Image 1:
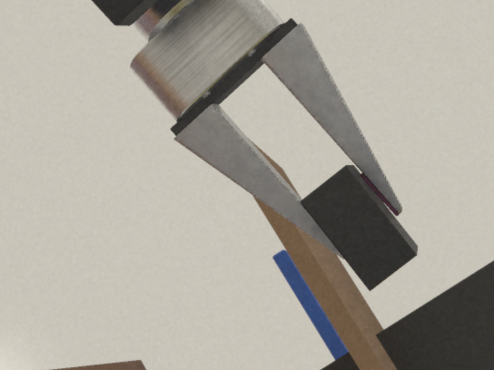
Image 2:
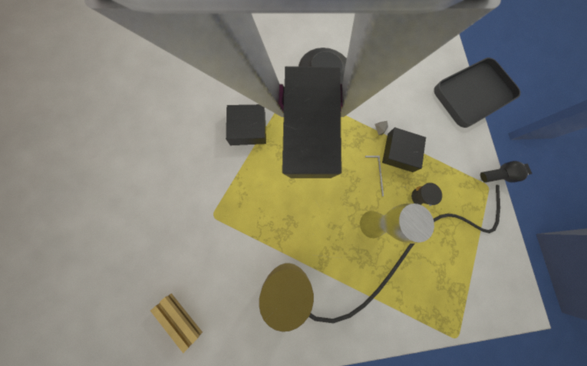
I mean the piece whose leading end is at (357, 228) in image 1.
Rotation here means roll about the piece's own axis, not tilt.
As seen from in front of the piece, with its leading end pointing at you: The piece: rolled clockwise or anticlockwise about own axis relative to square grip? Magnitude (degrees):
3° clockwise
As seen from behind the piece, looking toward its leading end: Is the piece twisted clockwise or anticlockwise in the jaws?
Anticlockwise
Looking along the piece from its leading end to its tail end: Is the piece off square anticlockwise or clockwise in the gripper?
Clockwise
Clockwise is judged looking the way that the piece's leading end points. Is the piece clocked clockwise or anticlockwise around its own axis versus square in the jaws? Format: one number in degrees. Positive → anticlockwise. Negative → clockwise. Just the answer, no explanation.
3
